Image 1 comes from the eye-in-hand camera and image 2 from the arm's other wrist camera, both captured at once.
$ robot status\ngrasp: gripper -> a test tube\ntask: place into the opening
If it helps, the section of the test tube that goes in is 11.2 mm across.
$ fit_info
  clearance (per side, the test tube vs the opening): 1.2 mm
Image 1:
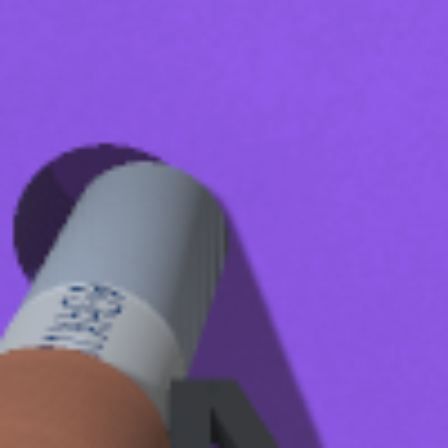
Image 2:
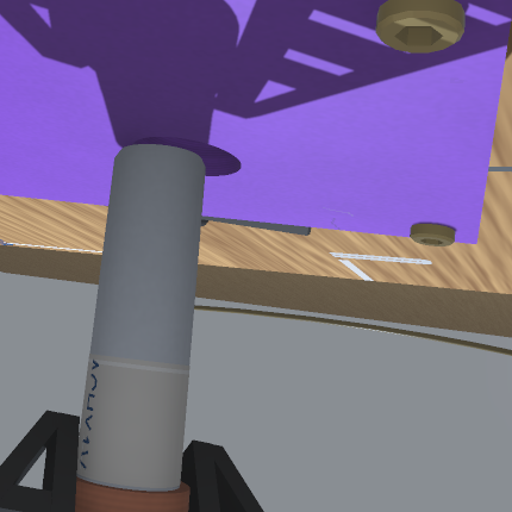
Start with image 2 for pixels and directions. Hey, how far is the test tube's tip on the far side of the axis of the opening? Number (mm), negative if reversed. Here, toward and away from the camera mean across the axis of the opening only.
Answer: -0.4

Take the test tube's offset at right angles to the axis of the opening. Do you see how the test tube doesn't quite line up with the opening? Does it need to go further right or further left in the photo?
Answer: It needs to go further right.

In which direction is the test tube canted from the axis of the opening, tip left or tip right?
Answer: left

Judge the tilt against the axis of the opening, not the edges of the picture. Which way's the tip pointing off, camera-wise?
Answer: Toward the camera.

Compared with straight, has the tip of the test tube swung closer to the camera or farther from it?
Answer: closer
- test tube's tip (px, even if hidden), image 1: (151, 232)
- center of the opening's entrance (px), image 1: (108, 235)
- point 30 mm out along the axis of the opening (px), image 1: (69, 419)
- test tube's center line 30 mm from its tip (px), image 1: (72, 412)
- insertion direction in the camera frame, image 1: [0.02, -0.32, 0.95]
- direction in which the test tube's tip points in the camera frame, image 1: [0.12, -0.31, 0.94]
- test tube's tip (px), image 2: (160, 156)
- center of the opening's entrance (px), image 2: (185, 157)
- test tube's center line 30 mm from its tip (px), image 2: (133, 419)
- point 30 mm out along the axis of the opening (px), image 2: (137, 415)
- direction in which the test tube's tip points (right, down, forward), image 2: [0.11, -0.94, 0.32]
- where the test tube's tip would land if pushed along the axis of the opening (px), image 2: (161, 151)
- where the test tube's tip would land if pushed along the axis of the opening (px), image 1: (151, 229)
